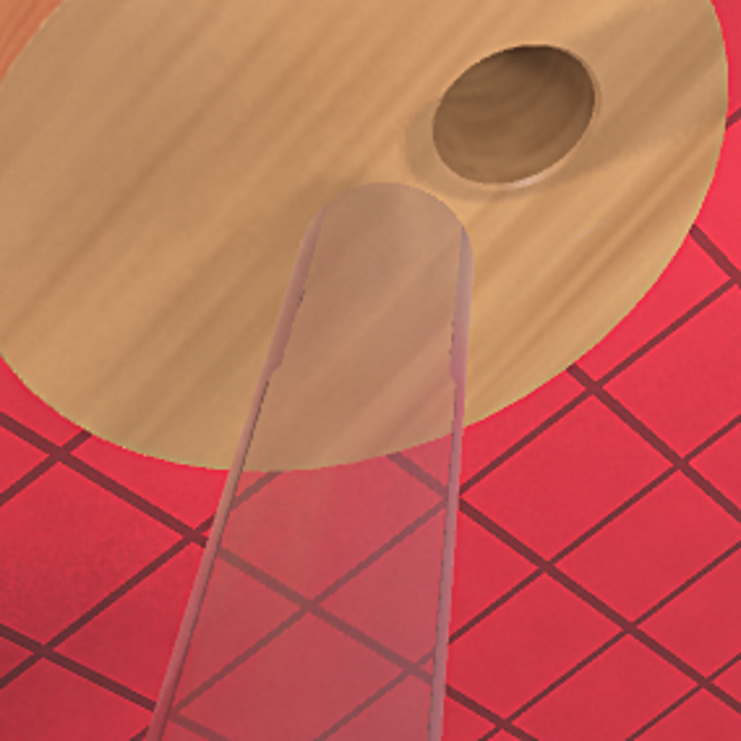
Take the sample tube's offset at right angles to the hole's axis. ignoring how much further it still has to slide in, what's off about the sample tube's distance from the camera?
it's too close
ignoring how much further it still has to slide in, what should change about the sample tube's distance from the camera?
make it farther
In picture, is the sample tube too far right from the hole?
No
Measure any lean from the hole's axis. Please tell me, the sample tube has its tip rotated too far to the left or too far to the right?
Too far to the right.
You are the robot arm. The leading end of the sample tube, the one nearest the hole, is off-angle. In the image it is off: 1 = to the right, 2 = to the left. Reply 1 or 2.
1
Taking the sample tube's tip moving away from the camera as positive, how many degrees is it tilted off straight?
23°
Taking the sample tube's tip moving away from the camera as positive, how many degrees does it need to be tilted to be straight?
-23°
